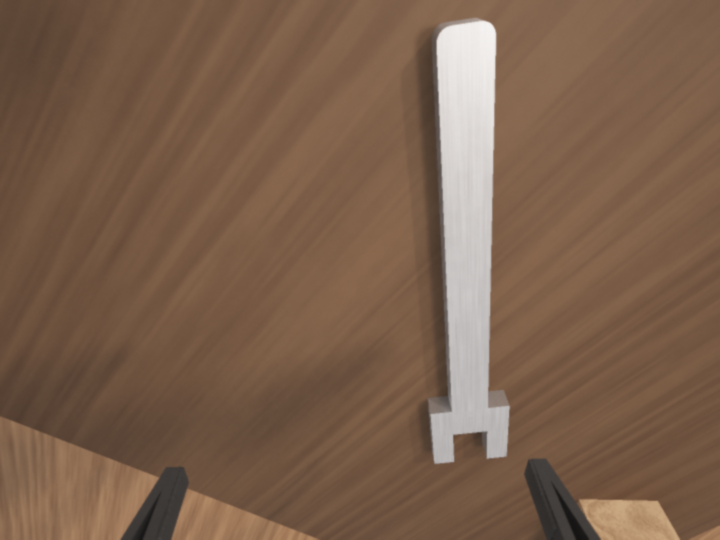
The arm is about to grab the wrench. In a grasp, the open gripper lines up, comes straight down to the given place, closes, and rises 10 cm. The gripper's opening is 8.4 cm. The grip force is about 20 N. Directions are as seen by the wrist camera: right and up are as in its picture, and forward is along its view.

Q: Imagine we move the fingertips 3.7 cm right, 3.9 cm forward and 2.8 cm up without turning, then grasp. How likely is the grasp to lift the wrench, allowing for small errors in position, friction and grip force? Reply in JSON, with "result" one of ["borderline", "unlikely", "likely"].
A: {"result": "unlikely"}

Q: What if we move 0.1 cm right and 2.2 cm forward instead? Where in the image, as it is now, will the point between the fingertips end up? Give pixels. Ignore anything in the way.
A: (359, 438)

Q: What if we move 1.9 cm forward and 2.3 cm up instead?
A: (357, 362)

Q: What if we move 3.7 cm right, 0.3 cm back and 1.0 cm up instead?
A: (508, 433)

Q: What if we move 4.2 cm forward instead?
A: (357, 416)

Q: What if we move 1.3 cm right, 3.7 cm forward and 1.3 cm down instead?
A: (398, 462)
